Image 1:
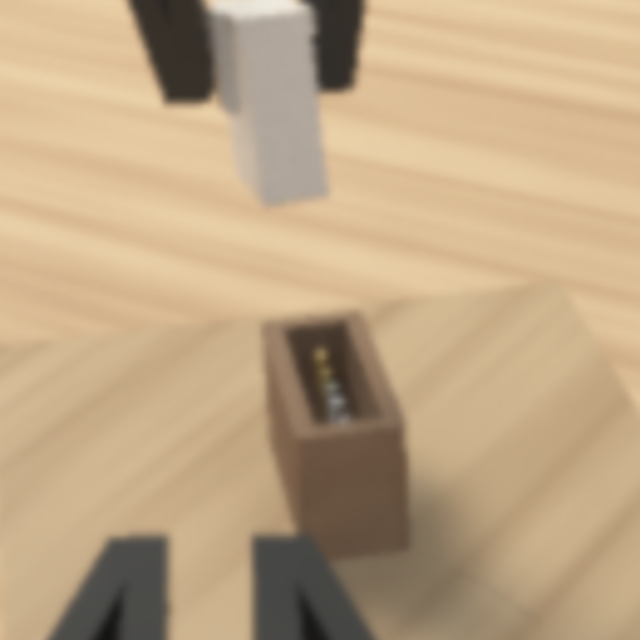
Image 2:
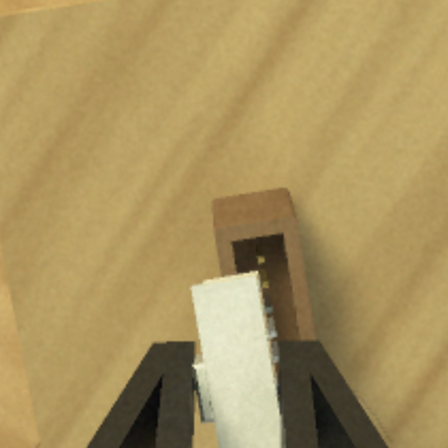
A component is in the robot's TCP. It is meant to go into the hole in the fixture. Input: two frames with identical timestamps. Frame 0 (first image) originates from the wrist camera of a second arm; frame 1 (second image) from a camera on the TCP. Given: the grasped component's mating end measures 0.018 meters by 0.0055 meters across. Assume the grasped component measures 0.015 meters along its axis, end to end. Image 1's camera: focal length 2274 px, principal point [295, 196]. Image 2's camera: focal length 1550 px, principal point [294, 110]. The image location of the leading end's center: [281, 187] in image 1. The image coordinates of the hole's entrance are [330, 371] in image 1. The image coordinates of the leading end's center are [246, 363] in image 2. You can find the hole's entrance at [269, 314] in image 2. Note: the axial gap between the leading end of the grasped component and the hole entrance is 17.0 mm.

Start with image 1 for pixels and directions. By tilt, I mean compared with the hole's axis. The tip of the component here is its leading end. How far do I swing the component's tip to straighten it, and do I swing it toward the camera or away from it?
14°, away from the camera

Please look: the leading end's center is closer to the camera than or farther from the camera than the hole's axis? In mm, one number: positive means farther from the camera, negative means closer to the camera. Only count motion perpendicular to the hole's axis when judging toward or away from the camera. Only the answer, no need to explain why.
+1.1

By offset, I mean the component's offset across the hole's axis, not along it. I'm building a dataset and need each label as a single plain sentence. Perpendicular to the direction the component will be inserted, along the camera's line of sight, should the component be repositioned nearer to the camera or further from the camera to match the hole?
It should be repositioned nearer to the camera.

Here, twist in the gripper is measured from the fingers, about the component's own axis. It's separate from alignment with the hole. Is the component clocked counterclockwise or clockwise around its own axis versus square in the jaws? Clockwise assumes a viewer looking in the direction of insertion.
Counterclockwise

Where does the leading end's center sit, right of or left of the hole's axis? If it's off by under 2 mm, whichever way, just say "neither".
Left

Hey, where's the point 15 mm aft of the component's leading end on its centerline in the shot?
[258, 10]

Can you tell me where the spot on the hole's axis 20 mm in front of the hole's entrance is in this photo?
[319, 158]

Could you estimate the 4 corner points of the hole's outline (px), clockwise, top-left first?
[281, 327], [345, 320], [383, 418], [314, 426]

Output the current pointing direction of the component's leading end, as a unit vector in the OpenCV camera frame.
[0.12, 0.98, 0.17]

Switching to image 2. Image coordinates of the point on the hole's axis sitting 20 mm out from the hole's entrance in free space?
[281, 383]

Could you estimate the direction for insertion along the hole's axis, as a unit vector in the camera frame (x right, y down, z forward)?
[-0.07, -0.22, 0.97]

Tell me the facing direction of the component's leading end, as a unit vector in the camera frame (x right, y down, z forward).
[0.00, 0.02, 1.00]

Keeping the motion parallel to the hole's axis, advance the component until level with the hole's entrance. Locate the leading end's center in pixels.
[239, 306]

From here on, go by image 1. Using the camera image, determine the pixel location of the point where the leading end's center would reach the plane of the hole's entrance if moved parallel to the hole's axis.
[291, 367]

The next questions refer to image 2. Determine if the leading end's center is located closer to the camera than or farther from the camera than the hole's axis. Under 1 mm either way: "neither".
Closer

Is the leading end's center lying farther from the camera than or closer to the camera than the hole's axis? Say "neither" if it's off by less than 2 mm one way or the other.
neither

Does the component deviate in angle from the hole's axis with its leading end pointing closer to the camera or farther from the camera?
Farther
